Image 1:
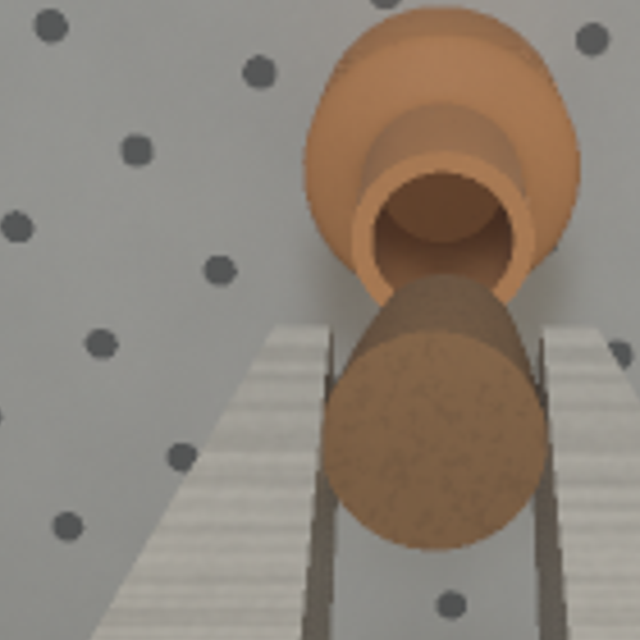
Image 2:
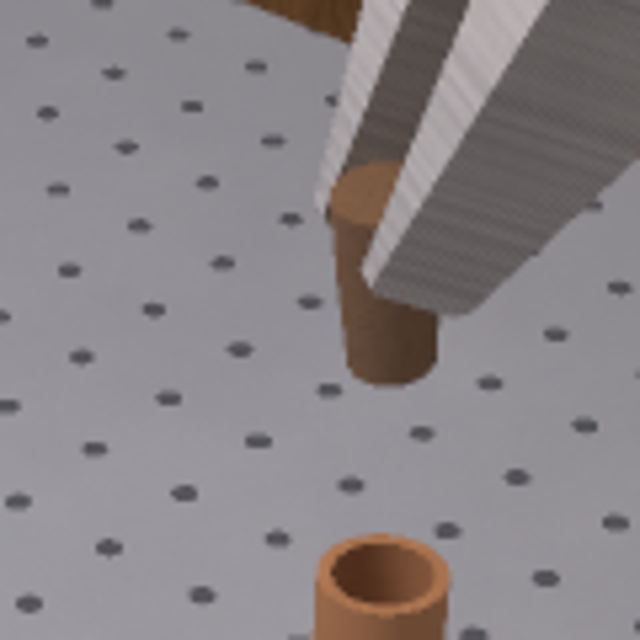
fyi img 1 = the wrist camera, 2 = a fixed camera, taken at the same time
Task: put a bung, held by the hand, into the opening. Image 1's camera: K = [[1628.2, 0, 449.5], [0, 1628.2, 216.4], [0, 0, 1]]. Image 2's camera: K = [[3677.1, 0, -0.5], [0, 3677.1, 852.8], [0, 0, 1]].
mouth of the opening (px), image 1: (442, 241)
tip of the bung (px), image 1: (444, 347)
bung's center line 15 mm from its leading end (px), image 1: (439, 391)
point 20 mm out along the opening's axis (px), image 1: (443, 294)
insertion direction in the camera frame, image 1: [-0.01, -0.24, 0.97]
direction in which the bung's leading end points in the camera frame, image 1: [0.02, -0.15, 0.99]
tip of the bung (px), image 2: (391, 359)
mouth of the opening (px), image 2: (383, 574)
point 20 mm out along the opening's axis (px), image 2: (390, 465)
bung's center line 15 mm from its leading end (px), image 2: (388, 274)
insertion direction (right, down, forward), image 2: [0.01, 0.75, 0.66]
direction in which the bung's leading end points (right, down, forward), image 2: [0.10, 0.71, 0.70]
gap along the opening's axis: 0.039 m
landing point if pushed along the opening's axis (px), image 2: (377, 575)
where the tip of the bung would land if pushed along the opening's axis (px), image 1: (442, 233)
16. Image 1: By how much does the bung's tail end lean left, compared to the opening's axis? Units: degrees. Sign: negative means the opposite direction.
2
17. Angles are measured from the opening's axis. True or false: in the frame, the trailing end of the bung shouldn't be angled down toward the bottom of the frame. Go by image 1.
False
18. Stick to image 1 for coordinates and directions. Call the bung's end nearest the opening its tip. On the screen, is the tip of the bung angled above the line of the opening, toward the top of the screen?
No
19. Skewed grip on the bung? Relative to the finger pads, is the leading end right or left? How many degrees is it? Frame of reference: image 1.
2° right
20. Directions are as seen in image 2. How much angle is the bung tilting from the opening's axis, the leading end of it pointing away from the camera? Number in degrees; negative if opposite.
4
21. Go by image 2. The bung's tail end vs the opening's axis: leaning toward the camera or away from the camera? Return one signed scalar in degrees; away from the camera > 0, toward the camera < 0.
-4
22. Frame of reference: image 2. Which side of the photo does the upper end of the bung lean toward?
The left.
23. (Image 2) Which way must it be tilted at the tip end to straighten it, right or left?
left
